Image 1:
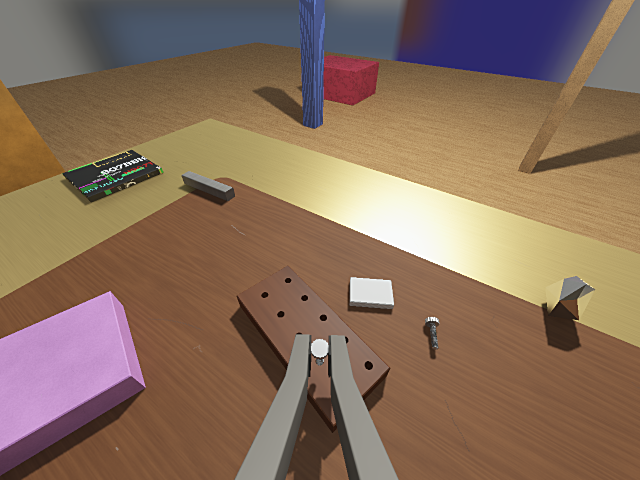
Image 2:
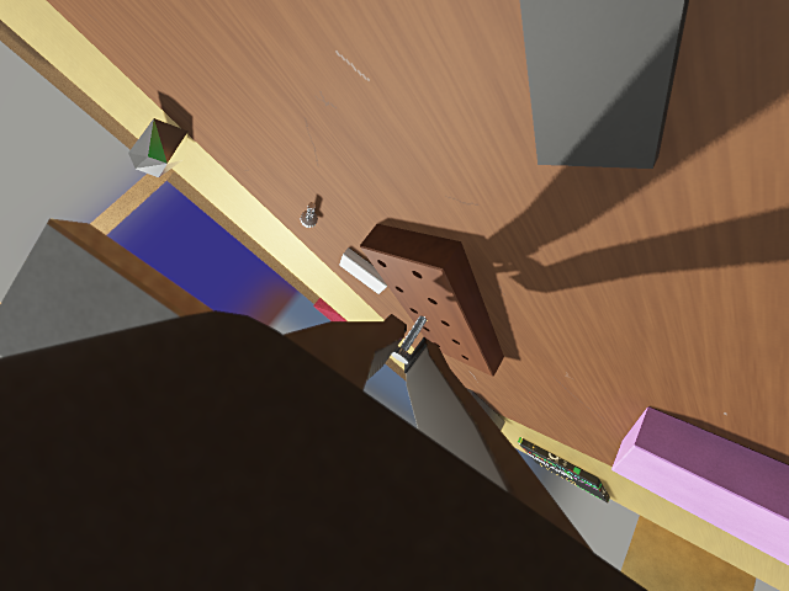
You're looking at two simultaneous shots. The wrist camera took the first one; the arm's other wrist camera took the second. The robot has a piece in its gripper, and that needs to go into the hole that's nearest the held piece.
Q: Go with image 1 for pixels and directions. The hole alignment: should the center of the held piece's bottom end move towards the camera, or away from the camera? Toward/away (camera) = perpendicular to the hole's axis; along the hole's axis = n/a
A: away
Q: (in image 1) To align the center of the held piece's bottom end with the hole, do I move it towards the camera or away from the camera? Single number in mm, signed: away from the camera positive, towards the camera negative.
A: 5.2
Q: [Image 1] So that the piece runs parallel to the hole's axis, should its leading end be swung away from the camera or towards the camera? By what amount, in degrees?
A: towards, 4°
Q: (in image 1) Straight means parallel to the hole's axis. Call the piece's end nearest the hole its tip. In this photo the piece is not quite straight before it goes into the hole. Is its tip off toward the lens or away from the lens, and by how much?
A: Away from the lens, 4°
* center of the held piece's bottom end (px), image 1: (319, 362)
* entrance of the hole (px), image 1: (319, 361)
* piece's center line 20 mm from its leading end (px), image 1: (319, 348)
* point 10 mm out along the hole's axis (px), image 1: (319, 353)
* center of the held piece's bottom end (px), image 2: (423, 318)
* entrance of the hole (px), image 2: (432, 301)
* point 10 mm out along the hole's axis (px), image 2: (421, 318)
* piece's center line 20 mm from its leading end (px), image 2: (400, 355)
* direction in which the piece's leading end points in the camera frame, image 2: [0.53, -0.77, 0.37]
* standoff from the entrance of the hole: 10.9 mm
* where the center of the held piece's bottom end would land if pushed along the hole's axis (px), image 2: (435, 298)
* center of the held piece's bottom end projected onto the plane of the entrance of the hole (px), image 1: (319, 369)
